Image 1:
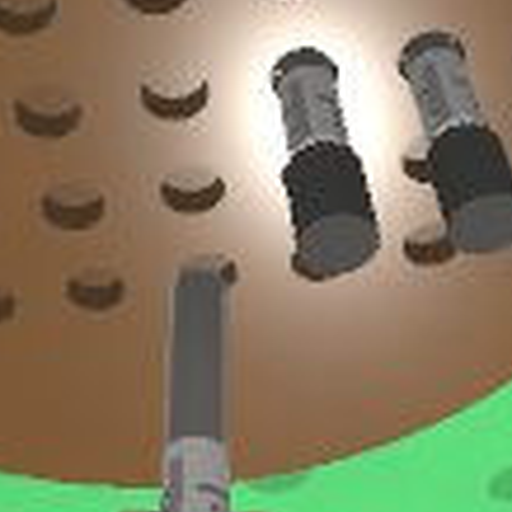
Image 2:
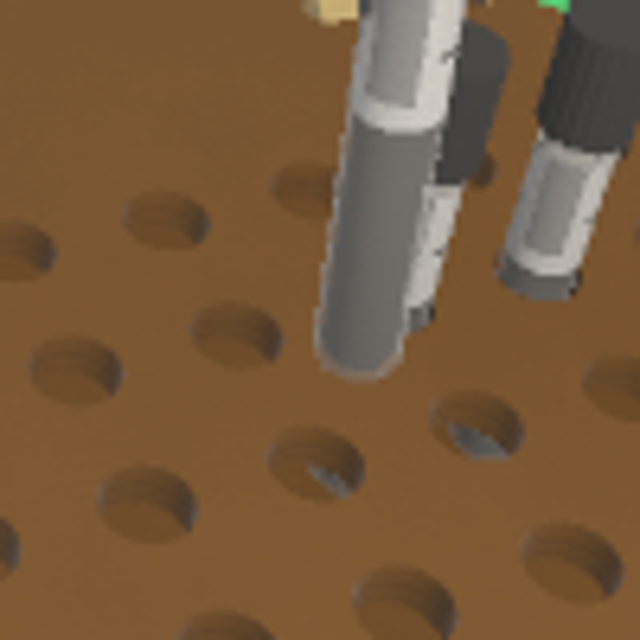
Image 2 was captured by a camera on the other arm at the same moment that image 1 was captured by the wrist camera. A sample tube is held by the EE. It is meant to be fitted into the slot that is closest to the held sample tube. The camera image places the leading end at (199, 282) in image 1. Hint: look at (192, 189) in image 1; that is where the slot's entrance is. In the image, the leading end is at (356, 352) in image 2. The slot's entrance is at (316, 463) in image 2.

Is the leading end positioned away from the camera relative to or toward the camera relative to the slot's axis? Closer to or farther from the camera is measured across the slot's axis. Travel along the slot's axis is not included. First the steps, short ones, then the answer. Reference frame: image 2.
Image 2: leading end at (356, 352), slot at (316, 463)
Image 1: leading end at (199, 282), slot at (192, 189)
Let g be the gap along the axis, d the offset away from image 2's camera, and s the offset to the right in image 2
s ≈ 1.1 mm
In image 2 it looks 11.9 mm out along the axis: 0.69 g + 0.73 d = 11.9
In image 1 it looks 14.3 mm out along the axis: 0.66 g - 0.63 d + 0.42 s = 14.3
Solving: g = 19.2 mm, d = -1.8 mm
Answer: toward
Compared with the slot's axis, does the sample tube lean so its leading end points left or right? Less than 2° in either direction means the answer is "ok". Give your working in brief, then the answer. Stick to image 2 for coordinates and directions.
Leading end at (356, 352)
30 mm back along its center line: (393, 128)
If it were straight, that would be at (415, 126)
The difference has a component of 20.9 px left
At about 10.89 px/mm, that's 20.9 / 10.89 = 1.9 mm
Its tail end leans asin(1.9 / 30) = 4° that way, so its leading end points right
Answer: right
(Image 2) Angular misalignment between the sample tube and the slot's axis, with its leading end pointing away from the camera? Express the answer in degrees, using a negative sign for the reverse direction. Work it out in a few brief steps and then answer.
If it were straight, the sample tube would be seen about 46° from end-on
It's seen about 45° from end-on
Its tail end leans 46 - 45 = 1° toward the camera, so its leading end points away from the camera
Answer: 1
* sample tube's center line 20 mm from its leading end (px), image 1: (197, 381)
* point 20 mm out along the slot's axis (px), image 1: (199, 276)
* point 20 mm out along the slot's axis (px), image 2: (349, 331)
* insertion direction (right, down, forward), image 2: [-0.09, 0.78, 0.62]
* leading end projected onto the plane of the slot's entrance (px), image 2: (323, 478)
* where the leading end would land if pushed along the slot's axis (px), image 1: (192, 200)
